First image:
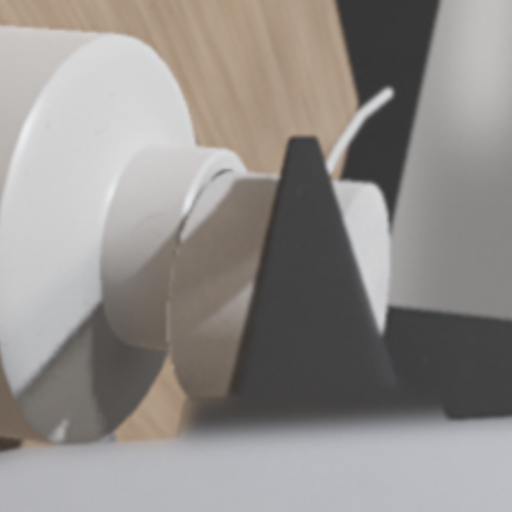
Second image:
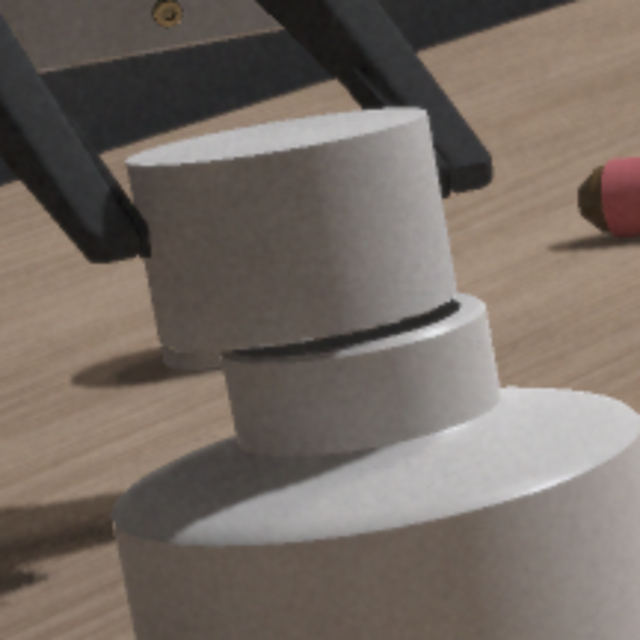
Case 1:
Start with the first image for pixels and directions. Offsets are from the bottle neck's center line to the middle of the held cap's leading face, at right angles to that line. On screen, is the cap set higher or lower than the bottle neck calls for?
lower
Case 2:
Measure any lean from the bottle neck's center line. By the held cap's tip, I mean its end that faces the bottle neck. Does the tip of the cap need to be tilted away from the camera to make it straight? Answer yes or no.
no
